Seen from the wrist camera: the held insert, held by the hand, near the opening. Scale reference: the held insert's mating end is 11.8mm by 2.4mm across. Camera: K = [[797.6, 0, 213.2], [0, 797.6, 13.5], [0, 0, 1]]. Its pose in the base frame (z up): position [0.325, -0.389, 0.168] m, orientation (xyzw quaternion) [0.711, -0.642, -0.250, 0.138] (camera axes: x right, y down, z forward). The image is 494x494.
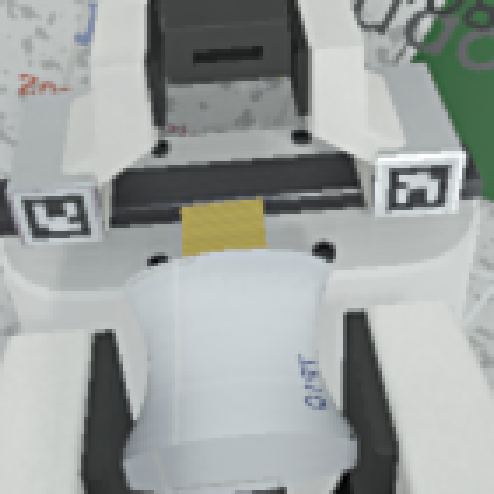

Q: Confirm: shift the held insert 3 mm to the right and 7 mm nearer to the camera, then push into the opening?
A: Not yet. Tilt the held insert's rear end 2° nearer to the camera, pivoting on its tip. Twist it 3° clockwise, as seen from its rear end. Then make that move, and guide it straight in.
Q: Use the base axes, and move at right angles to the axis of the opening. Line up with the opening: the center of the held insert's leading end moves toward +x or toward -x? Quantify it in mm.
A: +x, 8 mm
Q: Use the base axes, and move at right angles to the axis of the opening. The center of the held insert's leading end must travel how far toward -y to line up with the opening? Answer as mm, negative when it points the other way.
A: +2
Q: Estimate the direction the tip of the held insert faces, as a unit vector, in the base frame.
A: [0.03, 0.22, -0.98]
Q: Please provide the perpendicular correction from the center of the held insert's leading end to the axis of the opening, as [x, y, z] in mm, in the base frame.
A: [7.5, -2.0, -0.5]
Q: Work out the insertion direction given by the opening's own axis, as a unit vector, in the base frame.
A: [-0.01, 0.22, -0.97]
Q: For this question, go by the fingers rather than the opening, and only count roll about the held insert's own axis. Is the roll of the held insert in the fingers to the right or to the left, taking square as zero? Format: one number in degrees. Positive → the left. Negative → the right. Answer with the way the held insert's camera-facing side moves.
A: +3
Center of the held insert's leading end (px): (222, 207)
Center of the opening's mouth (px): (227, 54)
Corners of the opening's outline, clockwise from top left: (191, 51), (262, 45), (263, 58), (193, 64)
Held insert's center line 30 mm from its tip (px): (234, 405)
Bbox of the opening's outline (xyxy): [191, 45, 263, 64]
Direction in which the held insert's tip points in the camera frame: [-0.04, -0.56, 0.83]
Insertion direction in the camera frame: [-0.05, -0.53, 0.85]
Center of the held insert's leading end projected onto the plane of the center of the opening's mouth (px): (213, 89)
